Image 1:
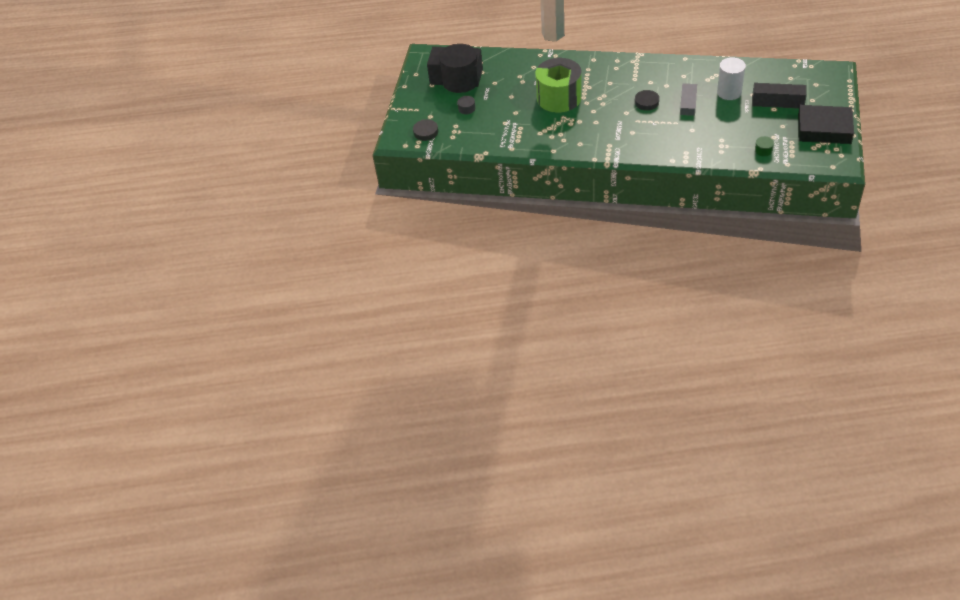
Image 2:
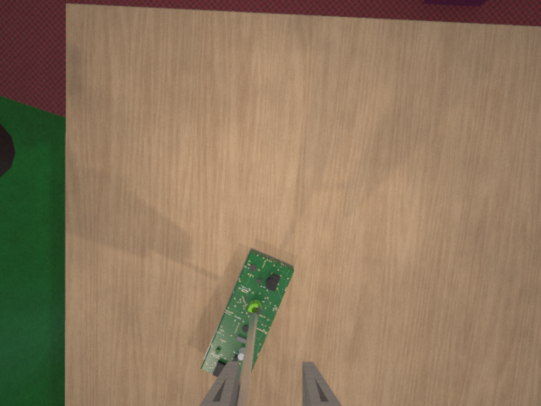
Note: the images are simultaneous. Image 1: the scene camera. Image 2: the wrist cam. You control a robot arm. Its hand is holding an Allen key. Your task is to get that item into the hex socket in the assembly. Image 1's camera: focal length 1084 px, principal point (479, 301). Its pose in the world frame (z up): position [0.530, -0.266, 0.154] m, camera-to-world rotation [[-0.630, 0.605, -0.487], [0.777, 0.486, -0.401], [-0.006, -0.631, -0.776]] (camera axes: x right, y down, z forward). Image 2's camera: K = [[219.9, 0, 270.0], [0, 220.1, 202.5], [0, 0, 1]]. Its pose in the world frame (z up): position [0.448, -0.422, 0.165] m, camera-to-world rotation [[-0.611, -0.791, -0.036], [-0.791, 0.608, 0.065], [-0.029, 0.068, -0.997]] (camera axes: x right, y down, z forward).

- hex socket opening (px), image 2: (254, 310)

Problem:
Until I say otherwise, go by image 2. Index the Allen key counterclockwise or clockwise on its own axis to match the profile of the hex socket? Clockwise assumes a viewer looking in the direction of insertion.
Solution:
clockwise

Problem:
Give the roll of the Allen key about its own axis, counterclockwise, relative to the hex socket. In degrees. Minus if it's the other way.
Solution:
23

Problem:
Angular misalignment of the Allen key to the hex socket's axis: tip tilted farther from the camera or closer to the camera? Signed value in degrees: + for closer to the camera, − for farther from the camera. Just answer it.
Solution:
0
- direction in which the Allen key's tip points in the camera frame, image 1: [0.08, 0.64, 0.77]
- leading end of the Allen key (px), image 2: (254, 315)
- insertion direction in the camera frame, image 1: [0.08, 0.64, 0.77]
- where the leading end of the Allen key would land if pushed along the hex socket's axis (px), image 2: (255, 309)
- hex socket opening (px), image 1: (558, 72)
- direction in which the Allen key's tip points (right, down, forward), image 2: [0.00, 0.00, 1.00]
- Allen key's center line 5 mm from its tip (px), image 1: (552, 13)
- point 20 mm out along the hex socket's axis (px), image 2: (252, 326)

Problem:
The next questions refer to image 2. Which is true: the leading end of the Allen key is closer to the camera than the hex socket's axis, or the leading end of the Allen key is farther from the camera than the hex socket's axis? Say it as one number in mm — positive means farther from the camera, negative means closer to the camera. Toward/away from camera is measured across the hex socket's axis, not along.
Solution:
-1
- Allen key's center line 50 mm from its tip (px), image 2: (245, 376)
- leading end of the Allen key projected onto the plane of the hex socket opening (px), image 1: (554, 71)
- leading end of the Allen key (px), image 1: (553, 35)

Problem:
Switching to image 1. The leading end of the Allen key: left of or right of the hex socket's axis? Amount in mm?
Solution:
left, 1 mm

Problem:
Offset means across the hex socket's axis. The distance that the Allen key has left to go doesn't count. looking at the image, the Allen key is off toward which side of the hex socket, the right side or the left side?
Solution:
the left side
